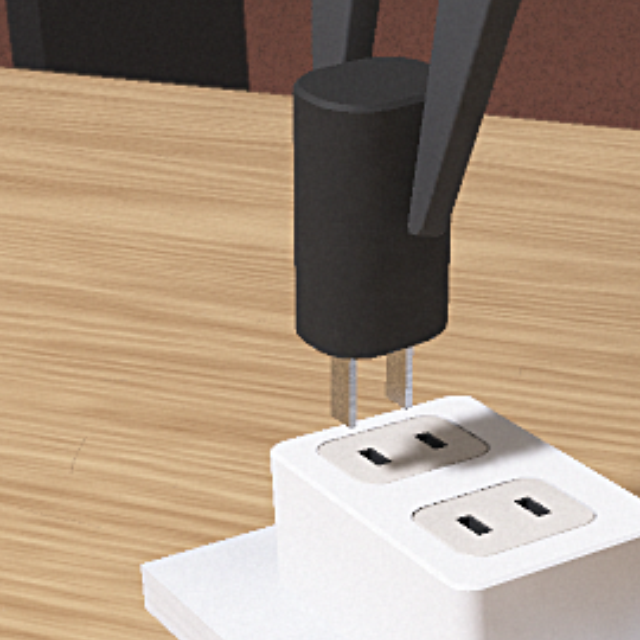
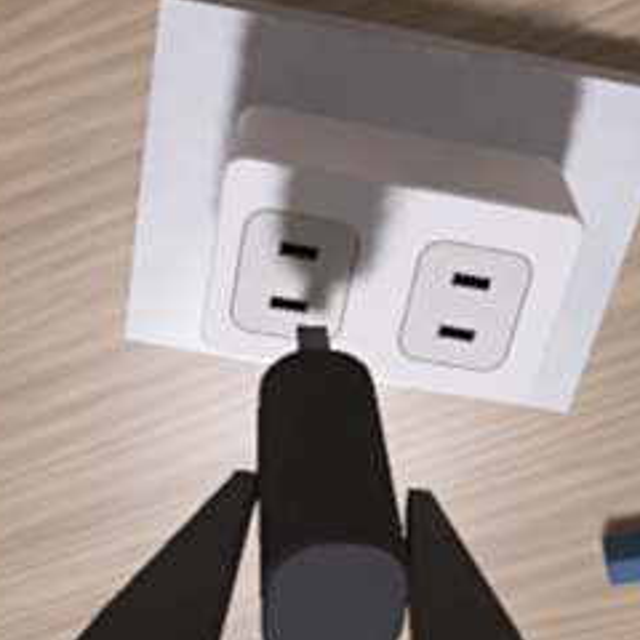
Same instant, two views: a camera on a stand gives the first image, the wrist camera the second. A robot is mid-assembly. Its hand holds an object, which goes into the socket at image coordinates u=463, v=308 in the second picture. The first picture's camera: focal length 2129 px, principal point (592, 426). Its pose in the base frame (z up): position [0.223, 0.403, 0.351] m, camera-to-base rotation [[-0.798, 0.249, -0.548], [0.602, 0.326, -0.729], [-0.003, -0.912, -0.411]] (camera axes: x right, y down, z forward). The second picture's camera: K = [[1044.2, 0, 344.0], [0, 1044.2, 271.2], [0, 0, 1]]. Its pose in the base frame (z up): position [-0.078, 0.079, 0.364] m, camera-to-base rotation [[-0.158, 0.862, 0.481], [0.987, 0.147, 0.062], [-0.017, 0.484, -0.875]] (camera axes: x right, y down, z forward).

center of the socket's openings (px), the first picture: (503, 515)
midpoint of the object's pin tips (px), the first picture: (371, 412)
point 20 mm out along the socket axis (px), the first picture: (501, 414)
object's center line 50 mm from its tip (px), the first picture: (373, 163)
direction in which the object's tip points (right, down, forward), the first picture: [-0.06, 0.87, 0.49]
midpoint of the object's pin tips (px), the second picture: (309, 353)
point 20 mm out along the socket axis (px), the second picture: (472, 362)
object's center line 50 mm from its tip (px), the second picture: (327, 534)
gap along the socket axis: 12 mm
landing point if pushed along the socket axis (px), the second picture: (311, 322)
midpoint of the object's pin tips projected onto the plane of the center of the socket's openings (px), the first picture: (374, 470)
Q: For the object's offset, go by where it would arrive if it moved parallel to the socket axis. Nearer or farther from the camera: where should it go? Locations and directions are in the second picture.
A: nearer
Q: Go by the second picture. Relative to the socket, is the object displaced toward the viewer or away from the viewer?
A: Away from the viewer
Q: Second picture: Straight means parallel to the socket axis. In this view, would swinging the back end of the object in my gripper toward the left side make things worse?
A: No
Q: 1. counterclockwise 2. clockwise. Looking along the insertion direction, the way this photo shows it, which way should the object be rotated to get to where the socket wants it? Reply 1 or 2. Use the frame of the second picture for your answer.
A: 2
